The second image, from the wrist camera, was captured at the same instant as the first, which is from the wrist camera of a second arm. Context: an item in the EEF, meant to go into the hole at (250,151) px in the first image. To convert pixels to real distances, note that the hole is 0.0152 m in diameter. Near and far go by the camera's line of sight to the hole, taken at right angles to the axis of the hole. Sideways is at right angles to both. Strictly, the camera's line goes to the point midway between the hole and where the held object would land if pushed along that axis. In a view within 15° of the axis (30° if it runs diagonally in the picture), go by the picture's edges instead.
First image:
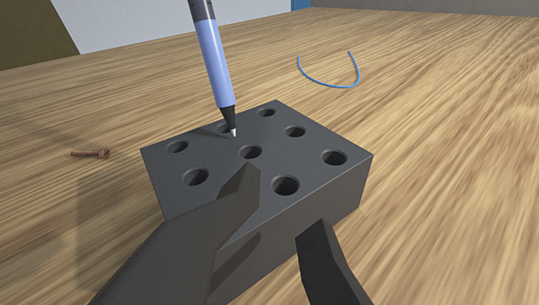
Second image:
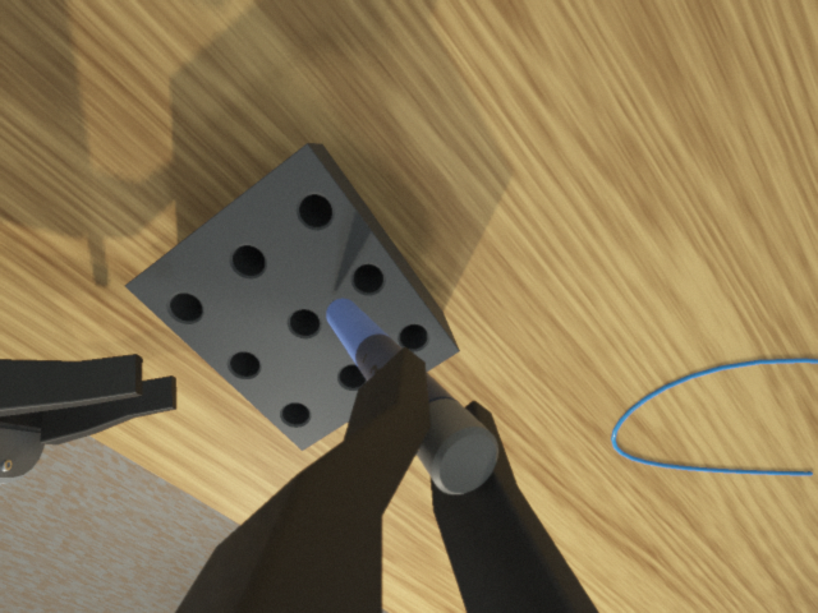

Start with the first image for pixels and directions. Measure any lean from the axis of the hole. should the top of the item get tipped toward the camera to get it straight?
yes
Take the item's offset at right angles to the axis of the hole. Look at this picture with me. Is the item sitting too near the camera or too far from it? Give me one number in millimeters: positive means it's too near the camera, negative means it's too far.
-17.4 mm
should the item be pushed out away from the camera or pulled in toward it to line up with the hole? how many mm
pulled in toward the camera, 17.4 mm
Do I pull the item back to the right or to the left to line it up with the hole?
right
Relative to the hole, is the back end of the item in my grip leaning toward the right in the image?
No
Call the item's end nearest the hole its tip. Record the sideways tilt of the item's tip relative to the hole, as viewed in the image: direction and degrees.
Right, 4°
